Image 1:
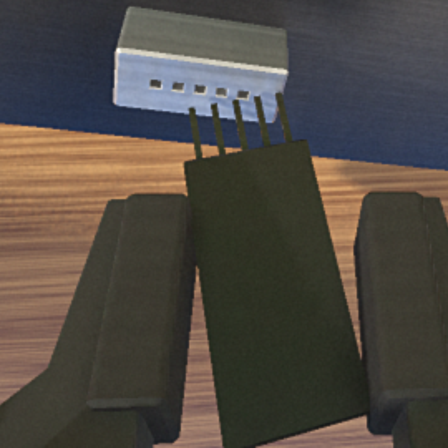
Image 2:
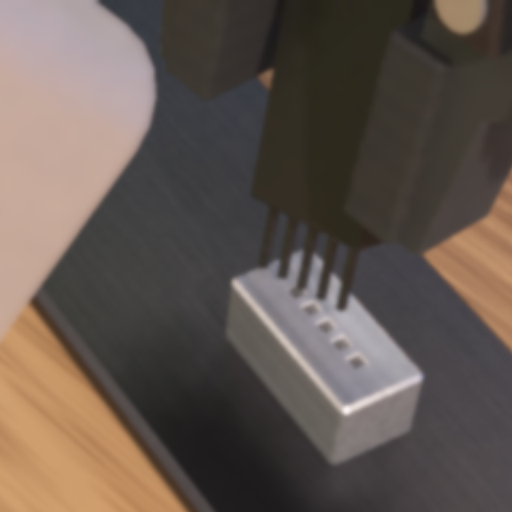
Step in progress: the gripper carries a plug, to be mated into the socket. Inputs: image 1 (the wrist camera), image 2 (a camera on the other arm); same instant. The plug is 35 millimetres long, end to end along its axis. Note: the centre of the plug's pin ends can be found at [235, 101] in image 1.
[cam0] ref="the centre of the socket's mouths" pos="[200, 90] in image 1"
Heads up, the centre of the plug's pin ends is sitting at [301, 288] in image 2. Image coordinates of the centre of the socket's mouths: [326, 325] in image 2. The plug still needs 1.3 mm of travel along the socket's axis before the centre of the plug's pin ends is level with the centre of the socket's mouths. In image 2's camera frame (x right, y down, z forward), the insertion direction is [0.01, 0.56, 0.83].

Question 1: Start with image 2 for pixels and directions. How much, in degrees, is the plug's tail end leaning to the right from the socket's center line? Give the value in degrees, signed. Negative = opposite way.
+2

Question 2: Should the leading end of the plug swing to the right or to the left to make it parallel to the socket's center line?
right

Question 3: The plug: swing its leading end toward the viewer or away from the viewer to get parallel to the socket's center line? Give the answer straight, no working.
away

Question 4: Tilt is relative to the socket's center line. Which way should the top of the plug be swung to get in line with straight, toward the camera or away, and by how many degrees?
Toward the camera, 21°

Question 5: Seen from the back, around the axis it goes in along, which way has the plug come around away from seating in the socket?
Counterclockwise

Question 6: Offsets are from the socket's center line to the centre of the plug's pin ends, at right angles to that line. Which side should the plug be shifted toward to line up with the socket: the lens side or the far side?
the lens side

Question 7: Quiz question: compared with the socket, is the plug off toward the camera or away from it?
Away from it
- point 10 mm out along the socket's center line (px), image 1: [192, 156]
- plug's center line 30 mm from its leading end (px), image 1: [289, 379]
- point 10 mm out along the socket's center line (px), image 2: [340, 249]
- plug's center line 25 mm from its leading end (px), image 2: [354, 30]
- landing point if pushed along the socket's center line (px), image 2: [299, 297]
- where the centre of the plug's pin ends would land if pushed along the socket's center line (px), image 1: [236, 93]
